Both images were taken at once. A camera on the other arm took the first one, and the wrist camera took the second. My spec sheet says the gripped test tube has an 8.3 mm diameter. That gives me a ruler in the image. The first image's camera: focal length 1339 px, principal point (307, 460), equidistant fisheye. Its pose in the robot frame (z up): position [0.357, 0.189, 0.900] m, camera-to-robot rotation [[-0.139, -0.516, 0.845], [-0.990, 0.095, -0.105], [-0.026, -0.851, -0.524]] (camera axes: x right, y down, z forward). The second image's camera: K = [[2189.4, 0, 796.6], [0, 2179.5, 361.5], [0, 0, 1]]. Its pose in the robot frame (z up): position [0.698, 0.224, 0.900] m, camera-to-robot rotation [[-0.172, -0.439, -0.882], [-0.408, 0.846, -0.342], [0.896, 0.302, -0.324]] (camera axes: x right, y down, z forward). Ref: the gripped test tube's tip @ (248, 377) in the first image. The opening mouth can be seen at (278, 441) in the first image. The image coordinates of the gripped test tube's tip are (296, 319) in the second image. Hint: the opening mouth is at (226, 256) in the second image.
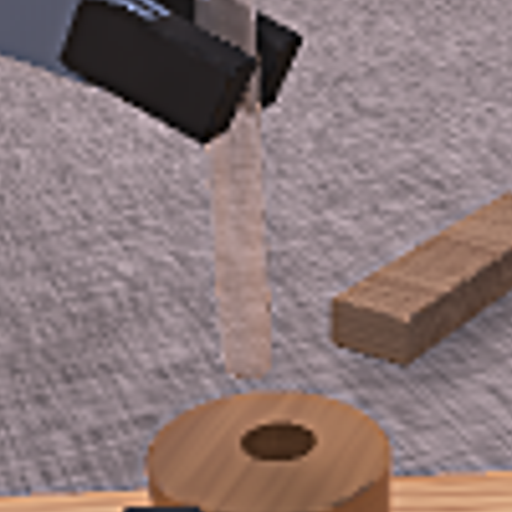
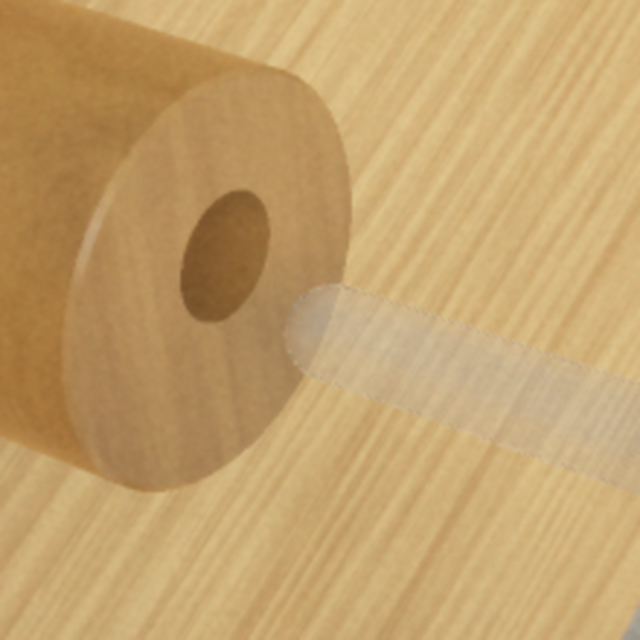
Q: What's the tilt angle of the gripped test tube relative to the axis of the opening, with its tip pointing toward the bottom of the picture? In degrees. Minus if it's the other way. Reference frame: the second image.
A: 1
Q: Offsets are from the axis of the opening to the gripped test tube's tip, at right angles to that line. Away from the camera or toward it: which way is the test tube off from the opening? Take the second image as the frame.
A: toward
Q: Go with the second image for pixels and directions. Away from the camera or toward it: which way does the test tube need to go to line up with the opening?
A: away
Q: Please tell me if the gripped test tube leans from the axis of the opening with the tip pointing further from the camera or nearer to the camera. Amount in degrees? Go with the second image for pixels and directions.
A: 3° further
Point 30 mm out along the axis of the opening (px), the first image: (271, 270)
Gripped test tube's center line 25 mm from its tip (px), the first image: (238, 227)
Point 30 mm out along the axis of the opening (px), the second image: (519, 359)
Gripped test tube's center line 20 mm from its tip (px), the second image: (493, 388)
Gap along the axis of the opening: 11.0 mm
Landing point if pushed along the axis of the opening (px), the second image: (191, 282)
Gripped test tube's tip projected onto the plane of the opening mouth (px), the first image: (251, 436)
